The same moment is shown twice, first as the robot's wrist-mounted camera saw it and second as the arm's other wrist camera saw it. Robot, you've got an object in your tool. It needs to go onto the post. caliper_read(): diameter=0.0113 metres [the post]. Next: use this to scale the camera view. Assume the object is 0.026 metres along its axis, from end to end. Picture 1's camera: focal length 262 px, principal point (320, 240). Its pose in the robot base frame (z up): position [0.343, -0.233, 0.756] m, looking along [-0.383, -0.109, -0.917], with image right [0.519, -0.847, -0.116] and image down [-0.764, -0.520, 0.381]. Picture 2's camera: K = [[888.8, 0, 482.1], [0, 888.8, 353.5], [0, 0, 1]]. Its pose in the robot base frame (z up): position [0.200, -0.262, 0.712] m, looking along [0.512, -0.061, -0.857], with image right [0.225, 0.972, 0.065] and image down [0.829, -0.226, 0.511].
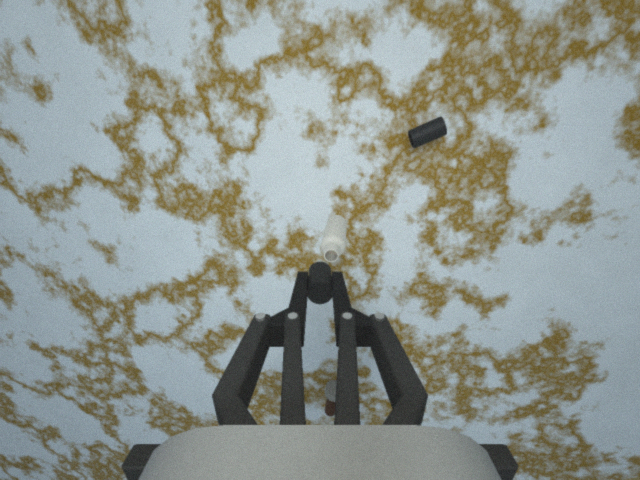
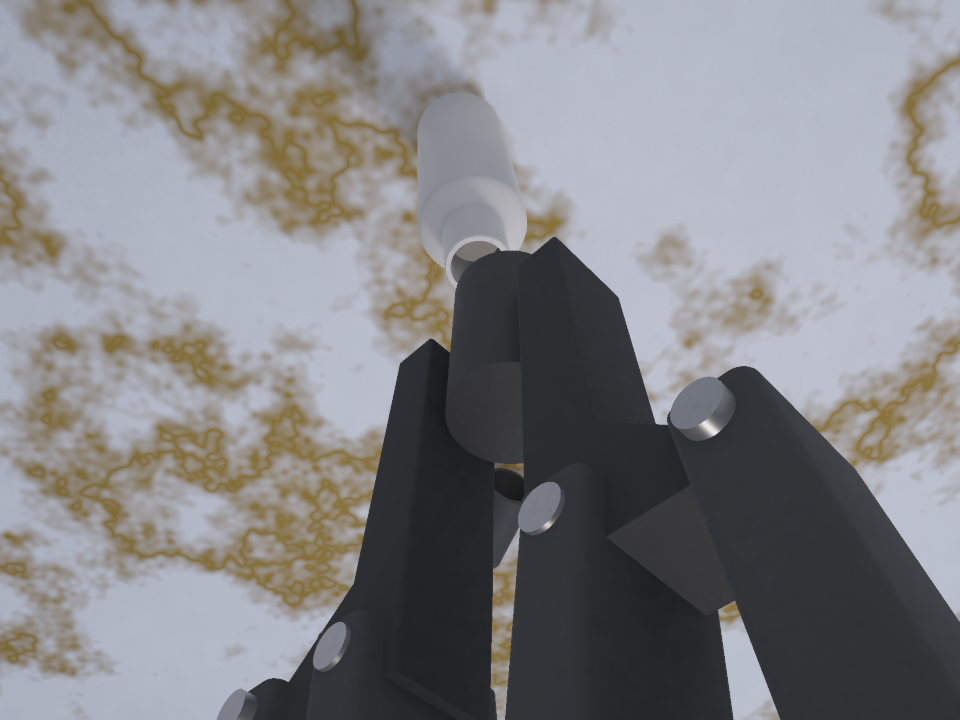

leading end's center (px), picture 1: (320, 271)
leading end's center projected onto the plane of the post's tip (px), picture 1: (323, 257)
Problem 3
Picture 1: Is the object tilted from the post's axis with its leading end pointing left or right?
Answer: left
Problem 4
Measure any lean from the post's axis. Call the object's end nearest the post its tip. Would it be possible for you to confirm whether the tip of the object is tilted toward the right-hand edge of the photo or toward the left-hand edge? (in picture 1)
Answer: It is tilted toward the left-hand edge.
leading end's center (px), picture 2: (509, 297)
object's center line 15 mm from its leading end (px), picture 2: (510, 359)
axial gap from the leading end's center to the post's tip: 22 mm
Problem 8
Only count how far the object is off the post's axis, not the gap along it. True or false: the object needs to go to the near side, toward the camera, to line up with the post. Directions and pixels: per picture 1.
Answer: True
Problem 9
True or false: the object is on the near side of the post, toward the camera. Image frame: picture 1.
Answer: False
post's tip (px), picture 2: (478, 266)
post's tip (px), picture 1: (331, 255)
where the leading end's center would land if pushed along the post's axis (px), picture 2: (497, 236)
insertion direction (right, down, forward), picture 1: [0.12, -0.38, 0.92]
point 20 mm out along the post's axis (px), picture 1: (328, 268)
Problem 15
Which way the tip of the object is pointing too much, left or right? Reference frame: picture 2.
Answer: It points too much to the right.
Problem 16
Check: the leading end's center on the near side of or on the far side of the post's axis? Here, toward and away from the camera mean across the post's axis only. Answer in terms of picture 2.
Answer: near side
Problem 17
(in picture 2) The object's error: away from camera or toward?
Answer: Toward the camera.
